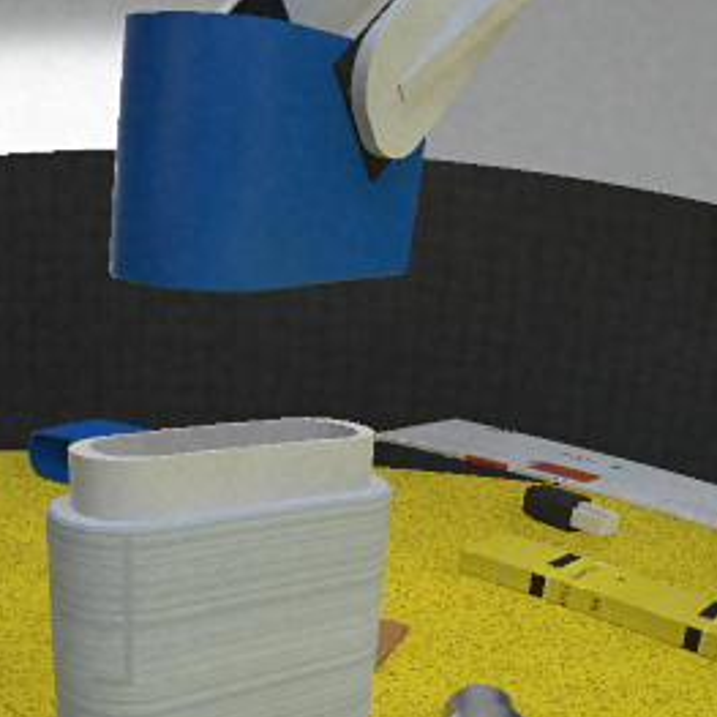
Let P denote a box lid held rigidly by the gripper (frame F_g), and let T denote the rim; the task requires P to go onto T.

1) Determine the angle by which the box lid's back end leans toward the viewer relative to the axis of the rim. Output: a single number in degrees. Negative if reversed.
7
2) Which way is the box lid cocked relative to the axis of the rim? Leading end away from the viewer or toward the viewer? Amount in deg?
away, 7 degrees
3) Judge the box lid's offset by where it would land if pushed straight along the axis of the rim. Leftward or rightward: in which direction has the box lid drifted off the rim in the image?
Rightward
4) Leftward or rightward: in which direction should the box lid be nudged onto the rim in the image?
Leftward
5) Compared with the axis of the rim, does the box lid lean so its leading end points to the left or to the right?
left
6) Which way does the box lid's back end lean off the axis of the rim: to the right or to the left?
right
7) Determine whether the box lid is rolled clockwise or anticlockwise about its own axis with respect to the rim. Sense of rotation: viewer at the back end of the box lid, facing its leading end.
anticlockwise
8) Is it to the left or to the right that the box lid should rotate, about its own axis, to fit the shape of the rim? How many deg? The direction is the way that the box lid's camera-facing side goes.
left, 22 degrees
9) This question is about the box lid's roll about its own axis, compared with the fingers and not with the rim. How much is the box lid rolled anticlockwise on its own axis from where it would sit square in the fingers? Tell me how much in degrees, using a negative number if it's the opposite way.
-1
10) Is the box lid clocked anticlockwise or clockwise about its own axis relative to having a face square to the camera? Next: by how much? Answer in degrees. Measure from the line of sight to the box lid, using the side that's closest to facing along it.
clockwise, 34 degrees
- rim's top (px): [230, 435]
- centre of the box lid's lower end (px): [272, 267]
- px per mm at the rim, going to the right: 6.9
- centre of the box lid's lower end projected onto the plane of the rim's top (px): [265, 440]
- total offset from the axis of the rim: 6 mm
